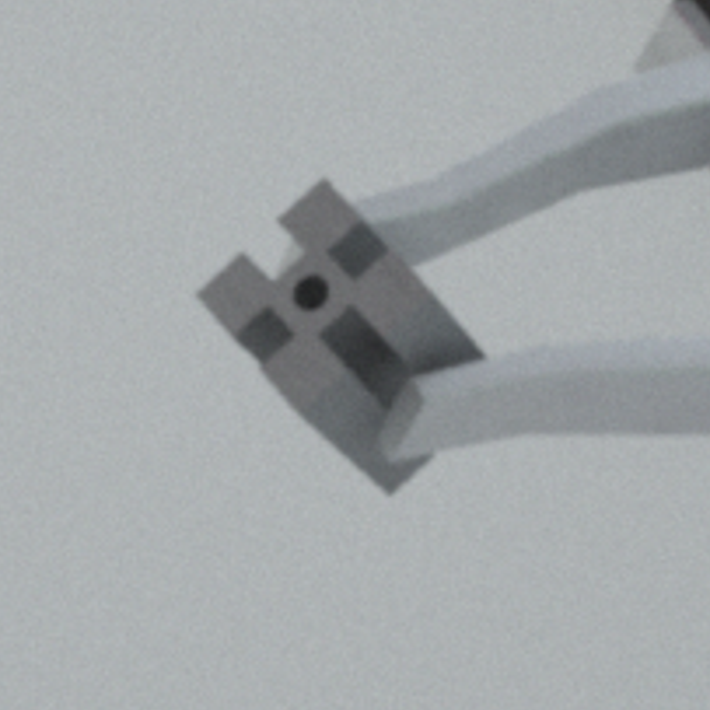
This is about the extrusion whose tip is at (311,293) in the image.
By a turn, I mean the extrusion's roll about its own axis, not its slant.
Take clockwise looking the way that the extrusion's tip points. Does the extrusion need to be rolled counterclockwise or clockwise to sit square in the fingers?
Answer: Counterclockwise
